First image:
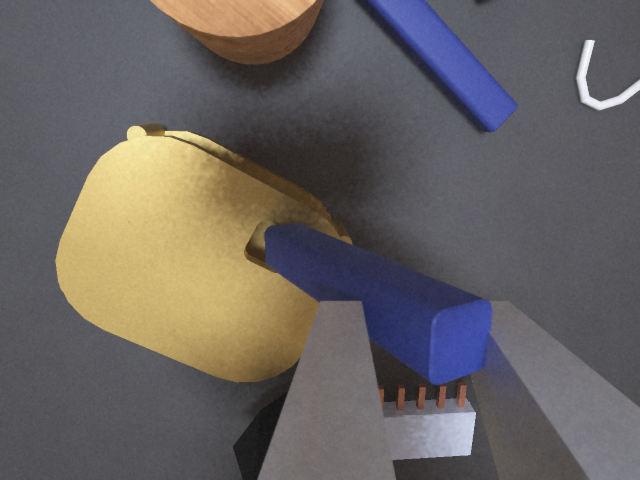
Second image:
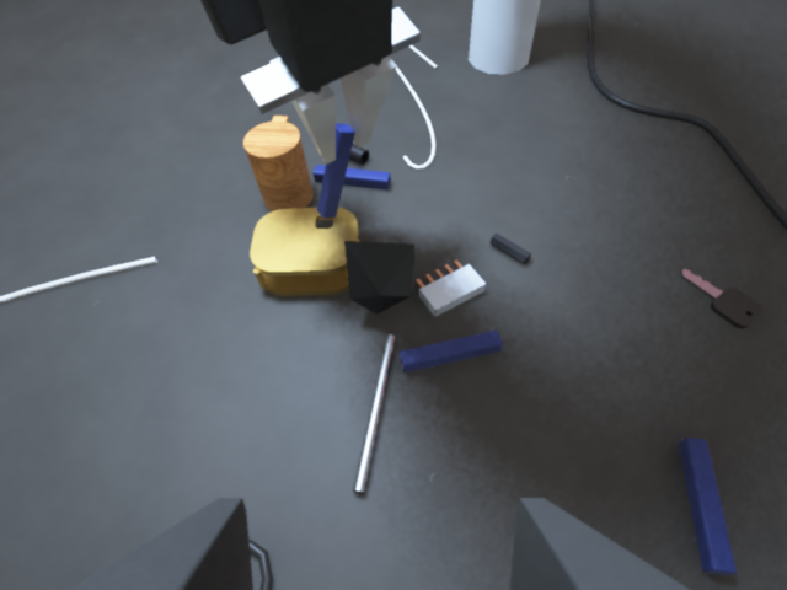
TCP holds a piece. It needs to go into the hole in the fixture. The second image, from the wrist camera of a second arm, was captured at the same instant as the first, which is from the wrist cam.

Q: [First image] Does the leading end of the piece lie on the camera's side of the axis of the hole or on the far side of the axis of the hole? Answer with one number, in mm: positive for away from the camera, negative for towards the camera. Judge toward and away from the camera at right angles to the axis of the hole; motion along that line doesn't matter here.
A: -2
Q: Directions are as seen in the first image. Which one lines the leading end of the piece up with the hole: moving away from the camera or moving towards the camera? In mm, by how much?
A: away, 2 mm
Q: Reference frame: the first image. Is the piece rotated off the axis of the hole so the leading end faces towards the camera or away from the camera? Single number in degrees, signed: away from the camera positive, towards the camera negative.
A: 4
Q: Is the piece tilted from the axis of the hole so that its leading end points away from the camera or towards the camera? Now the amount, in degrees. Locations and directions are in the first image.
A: away, 4 degrees
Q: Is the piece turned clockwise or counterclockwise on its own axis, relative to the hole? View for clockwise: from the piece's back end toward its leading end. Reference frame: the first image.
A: counterclockwise
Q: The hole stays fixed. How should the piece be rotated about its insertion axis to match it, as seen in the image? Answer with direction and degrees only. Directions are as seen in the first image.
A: clockwise 30 degrees
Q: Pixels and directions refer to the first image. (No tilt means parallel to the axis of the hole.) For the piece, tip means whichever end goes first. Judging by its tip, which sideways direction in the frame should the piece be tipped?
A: Right
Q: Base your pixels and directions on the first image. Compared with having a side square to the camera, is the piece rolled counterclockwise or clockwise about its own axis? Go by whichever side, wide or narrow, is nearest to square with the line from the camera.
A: counterclockwise
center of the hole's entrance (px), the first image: (271, 247)
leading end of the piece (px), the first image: (284, 244)
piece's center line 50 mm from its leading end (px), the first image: (401, 309)
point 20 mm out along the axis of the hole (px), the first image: (270, 273)
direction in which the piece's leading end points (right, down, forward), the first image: [-0.46, -0.21, 0.86]
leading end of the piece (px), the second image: (326, 213)
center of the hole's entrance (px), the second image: (324, 221)
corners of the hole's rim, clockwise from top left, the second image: (316, 215), (333, 215), (332, 228), (314, 228)
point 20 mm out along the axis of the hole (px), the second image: (319, 201)
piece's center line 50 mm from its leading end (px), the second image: (340, 148)
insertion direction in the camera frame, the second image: [0.05, 0.56, 0.83]
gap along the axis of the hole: 5 mm
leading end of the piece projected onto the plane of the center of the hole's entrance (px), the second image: (327, 218)
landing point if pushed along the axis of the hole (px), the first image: (284, 239)
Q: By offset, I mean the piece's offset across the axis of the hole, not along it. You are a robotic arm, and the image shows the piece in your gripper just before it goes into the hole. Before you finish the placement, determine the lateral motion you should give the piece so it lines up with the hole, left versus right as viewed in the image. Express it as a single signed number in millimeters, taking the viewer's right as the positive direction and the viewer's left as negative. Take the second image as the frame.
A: -3 mm
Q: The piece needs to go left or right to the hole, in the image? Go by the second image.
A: Left
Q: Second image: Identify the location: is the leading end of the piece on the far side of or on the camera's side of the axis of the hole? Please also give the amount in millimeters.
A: far side, 3 mm
